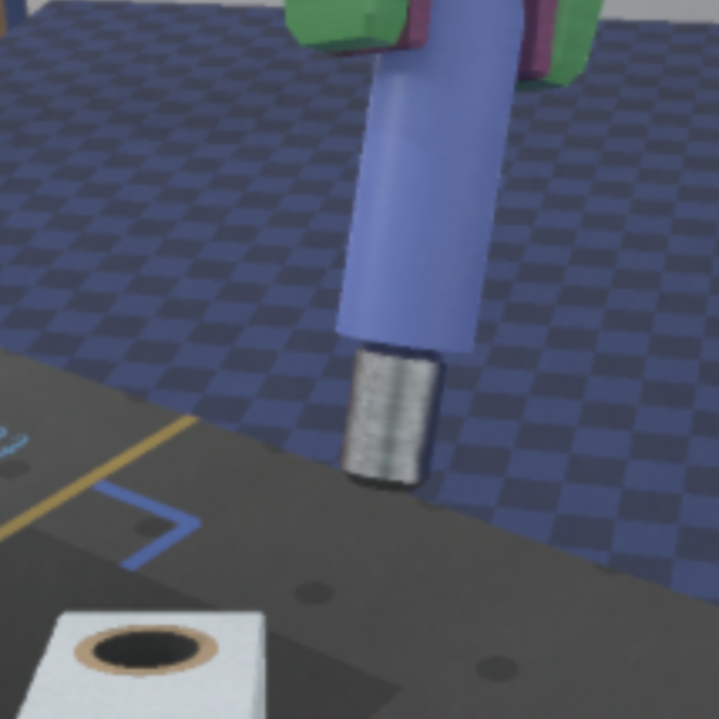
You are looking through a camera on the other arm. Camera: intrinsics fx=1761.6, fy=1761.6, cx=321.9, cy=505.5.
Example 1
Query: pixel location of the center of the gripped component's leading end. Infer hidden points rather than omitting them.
(382, 485)
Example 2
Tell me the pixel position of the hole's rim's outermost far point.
(149, 630)
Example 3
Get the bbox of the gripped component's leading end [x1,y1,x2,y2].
[350, 479, 413, 492]
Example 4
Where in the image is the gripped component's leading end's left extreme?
(350, 481)
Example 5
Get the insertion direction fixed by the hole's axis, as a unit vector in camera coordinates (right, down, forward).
[0.00, 0.96, 0.28]
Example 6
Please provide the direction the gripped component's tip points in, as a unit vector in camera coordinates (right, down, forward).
[-0.14, 0.98, 0.16]
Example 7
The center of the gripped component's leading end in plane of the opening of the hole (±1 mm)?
No
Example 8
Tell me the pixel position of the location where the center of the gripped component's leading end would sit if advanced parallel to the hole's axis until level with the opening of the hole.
(381, 565)
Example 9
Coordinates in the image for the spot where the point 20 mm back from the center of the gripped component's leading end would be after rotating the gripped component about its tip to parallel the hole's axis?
(384, 278)
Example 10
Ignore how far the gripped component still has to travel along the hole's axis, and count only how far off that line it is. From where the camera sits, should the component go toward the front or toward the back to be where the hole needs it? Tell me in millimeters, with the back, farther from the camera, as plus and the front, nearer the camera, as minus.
-22 mm
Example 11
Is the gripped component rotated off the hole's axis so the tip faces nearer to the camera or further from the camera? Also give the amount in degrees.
6.5° nearer
